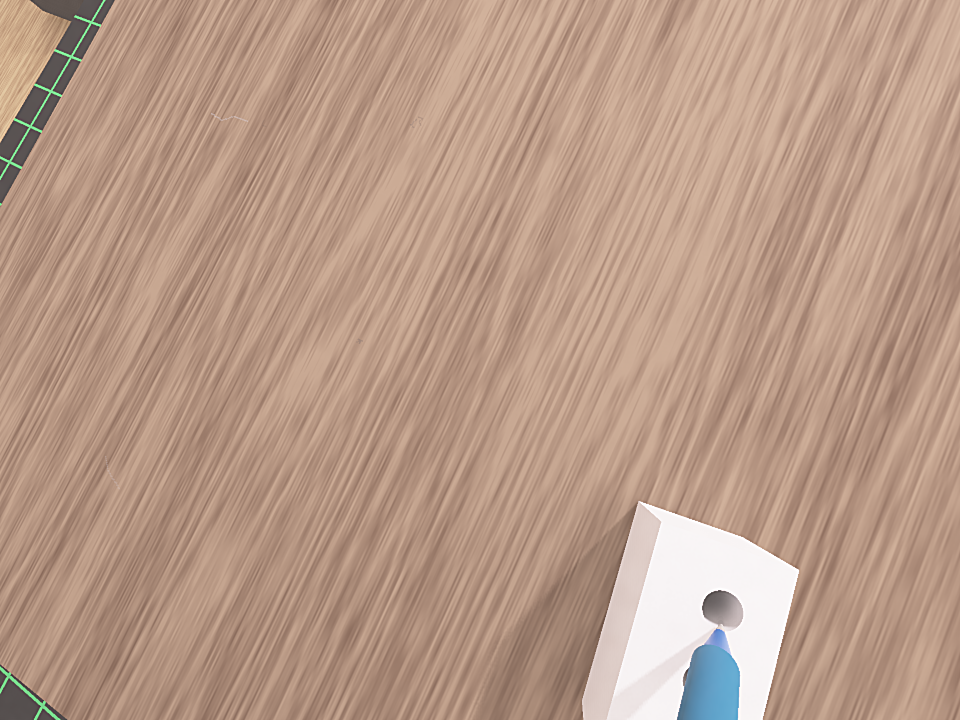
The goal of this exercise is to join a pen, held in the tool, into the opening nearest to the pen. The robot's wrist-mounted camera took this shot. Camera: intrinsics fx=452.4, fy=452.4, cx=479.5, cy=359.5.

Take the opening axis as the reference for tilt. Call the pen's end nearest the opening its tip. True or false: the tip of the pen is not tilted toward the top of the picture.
False
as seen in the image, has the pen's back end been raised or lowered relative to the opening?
it's been lowered.
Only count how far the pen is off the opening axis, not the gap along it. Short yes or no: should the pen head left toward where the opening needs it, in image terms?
No
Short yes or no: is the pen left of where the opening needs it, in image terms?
Yes
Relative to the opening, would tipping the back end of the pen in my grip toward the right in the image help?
Yes
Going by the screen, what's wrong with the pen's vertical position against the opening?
It's low
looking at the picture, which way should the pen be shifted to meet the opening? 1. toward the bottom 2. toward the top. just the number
2
